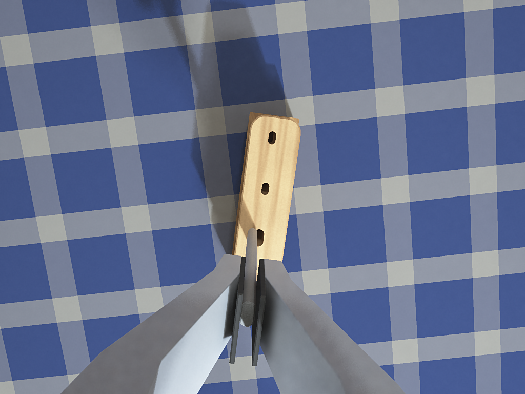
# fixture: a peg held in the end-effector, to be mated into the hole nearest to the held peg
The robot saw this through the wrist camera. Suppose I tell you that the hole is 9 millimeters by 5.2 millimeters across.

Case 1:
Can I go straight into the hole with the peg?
No. Swing the peg's tail end 2 degrees closer to the camera, pivoting on its tip. Move the peg 3.3 mm right and 1.3 mm farther from the camera. Then slide it straight in.
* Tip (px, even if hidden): (252, 236)
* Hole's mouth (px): (258, 237)
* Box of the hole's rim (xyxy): [253, 229, 264, 246]
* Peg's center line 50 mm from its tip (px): (249, 275)
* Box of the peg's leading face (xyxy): [248, 229, 256, 243]
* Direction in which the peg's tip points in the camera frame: [0.01, -0.20, 0.98]
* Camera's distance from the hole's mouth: 20.7 cm
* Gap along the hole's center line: 1.2 mm
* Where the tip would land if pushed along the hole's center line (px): (252, 235)
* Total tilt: 3 degrees
